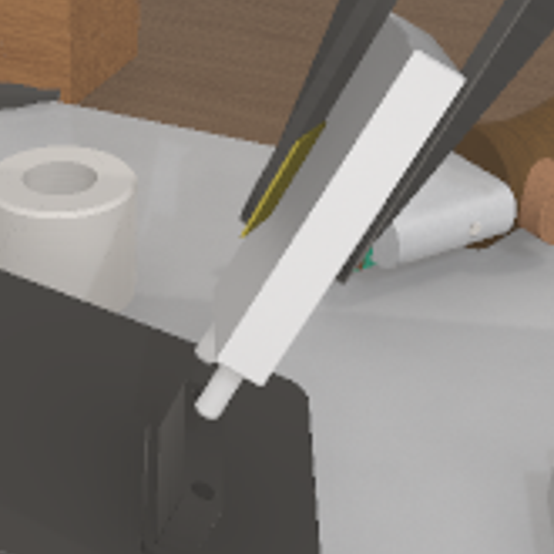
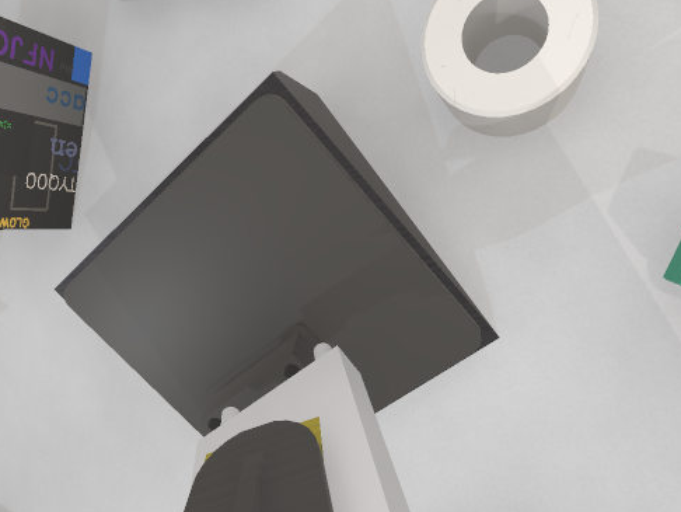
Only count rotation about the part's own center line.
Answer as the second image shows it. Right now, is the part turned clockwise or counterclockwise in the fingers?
counterclockwise
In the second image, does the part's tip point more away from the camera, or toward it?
away
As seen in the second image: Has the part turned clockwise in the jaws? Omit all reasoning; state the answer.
no
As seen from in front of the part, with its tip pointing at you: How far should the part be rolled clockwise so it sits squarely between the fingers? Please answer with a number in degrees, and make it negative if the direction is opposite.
-15
